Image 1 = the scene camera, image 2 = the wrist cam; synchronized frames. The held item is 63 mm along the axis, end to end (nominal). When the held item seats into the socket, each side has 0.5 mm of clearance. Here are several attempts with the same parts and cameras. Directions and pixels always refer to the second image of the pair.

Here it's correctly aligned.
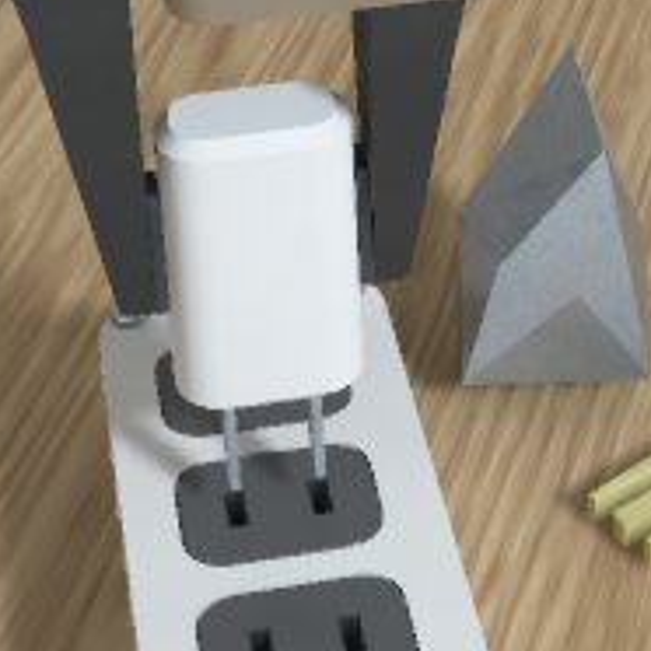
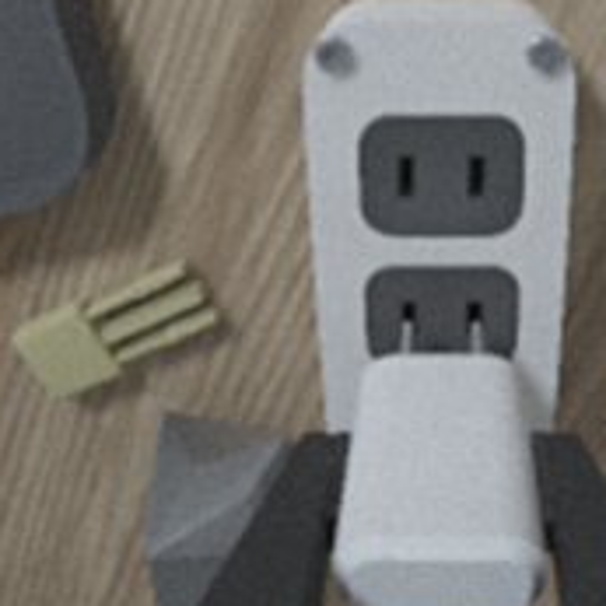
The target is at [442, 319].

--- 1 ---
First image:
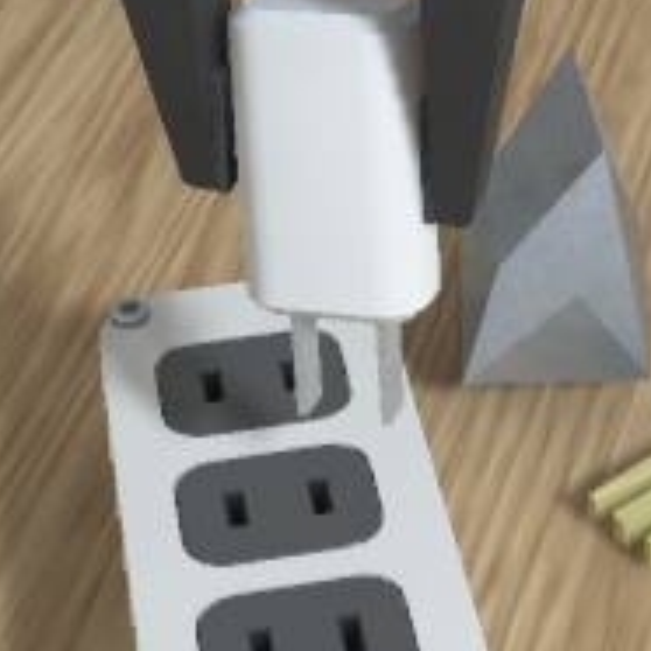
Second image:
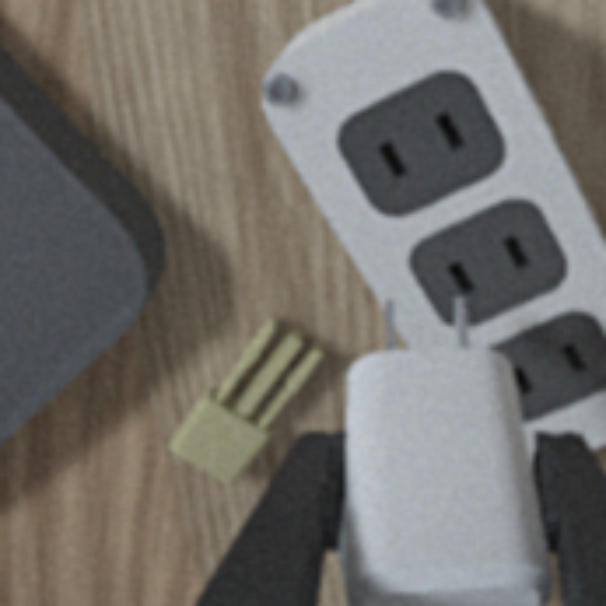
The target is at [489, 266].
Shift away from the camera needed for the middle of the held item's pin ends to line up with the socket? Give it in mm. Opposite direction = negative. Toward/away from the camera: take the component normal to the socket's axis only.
1.7

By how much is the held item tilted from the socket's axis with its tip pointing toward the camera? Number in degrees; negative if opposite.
10

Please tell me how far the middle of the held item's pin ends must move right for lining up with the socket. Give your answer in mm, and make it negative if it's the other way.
12.8

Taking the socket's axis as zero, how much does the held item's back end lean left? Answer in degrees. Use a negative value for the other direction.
-4

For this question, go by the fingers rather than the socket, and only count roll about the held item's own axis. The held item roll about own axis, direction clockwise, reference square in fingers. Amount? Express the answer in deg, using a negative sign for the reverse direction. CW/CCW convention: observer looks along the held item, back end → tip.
0
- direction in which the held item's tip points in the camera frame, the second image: [-0.07, -0.48, 0.87]

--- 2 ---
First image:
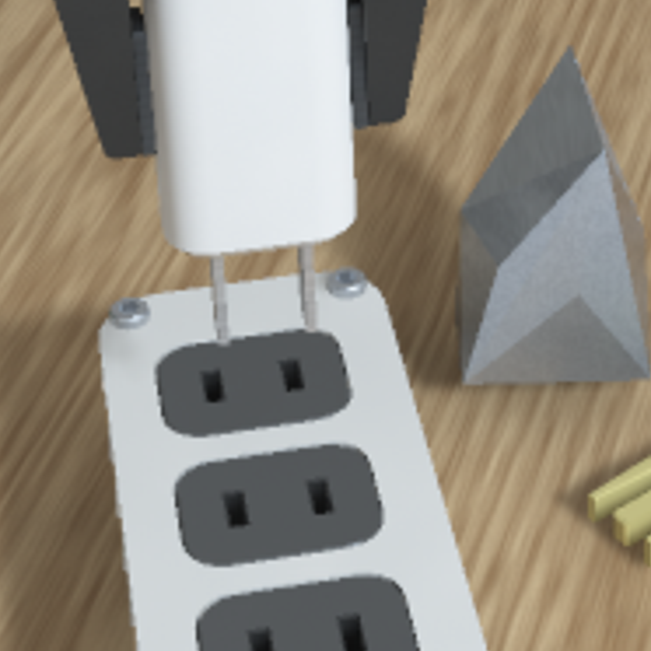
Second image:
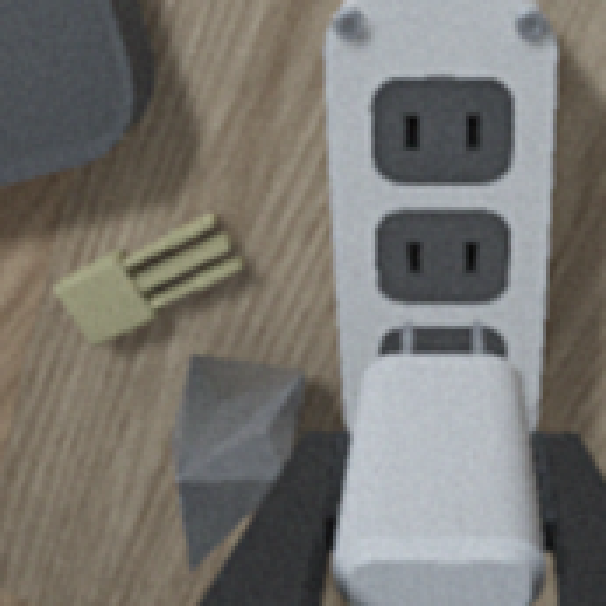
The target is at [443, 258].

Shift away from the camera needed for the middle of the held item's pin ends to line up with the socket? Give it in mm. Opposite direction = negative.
0.4

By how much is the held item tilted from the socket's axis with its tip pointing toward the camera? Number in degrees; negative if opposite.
0

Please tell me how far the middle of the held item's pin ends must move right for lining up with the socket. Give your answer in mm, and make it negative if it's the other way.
-0.1

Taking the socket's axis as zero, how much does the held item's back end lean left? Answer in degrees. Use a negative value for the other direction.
0

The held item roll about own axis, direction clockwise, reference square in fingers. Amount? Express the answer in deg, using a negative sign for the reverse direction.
0
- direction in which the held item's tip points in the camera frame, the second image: [0.00, -0.33, 0.94]

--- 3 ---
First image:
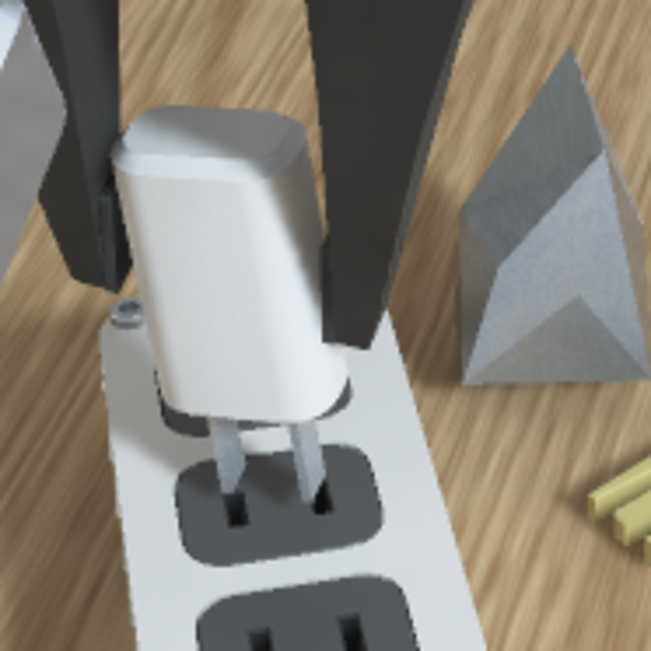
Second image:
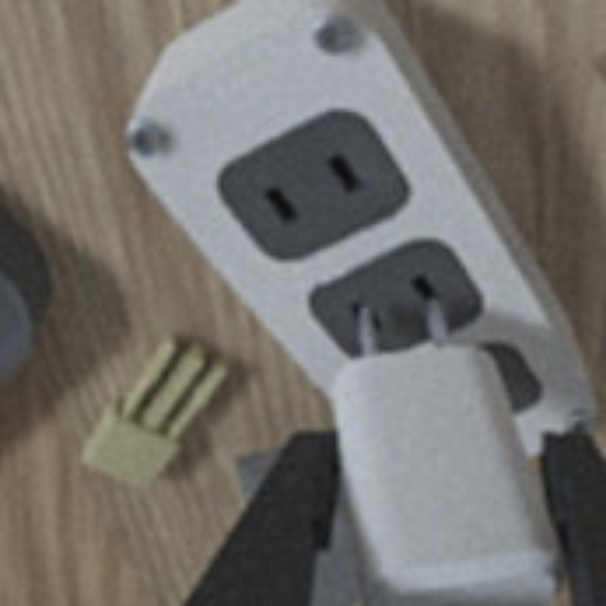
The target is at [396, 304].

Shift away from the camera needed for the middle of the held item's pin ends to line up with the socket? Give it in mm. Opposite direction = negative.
0.2

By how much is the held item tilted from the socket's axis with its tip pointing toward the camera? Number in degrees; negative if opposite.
-2

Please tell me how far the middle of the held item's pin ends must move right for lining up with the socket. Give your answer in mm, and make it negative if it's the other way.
-0.3

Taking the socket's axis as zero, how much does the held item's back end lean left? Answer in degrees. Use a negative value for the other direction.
-5

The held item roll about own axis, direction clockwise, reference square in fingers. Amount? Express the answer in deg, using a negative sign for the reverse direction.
0
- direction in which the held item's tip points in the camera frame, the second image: [-0.18, -0.45, 0.87]

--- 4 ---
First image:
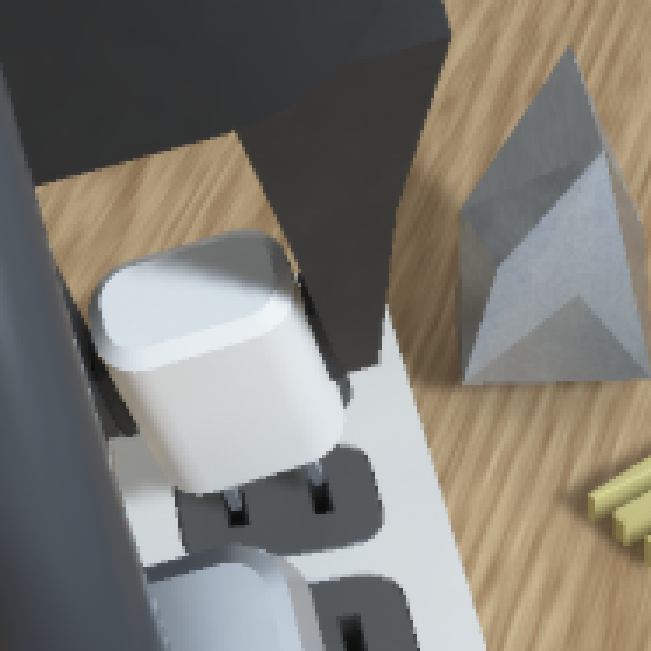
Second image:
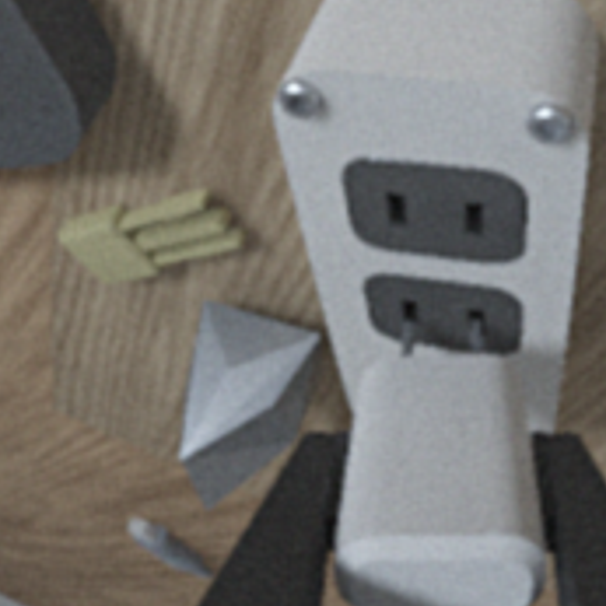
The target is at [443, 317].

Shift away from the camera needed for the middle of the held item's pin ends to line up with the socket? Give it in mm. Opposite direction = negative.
-2.1

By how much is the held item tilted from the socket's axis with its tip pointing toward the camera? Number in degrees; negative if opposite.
-27

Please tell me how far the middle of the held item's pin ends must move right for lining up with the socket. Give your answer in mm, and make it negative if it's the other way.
-0.5

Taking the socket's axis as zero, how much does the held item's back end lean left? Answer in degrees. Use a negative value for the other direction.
-7

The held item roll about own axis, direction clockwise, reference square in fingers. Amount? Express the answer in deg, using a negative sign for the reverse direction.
-2
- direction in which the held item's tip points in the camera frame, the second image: [0.00, -0.33, 0.95]

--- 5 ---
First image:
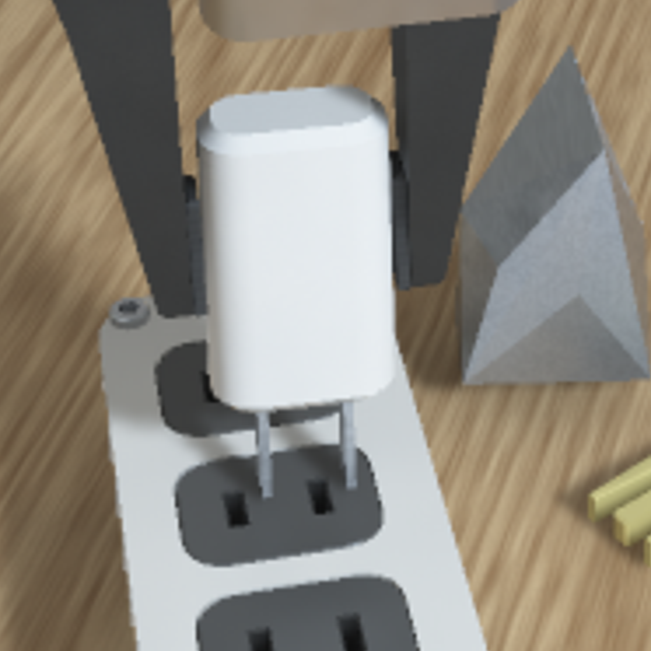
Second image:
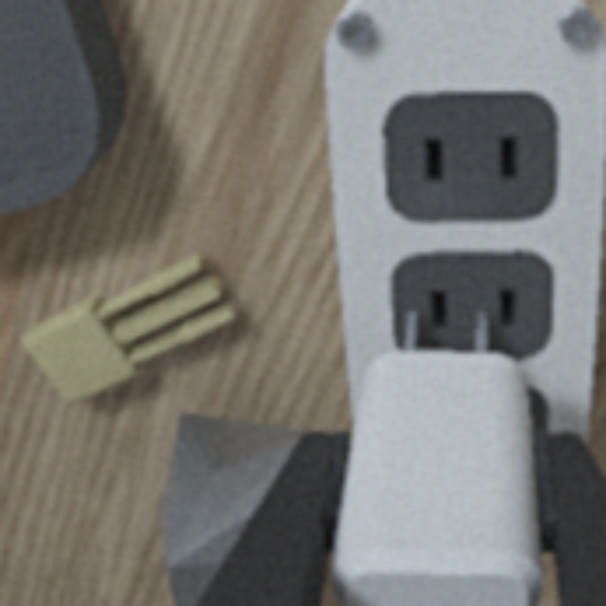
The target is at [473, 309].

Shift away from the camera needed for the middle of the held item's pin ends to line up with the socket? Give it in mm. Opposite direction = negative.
-2.9

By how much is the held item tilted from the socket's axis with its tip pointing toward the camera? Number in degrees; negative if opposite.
4

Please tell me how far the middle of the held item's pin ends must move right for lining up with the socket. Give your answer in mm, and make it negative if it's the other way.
4.9

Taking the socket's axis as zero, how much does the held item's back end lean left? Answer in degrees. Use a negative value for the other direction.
1

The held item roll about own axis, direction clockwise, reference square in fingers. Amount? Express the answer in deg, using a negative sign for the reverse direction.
0
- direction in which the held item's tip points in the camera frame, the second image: [0.02, -0.39, 0.92]
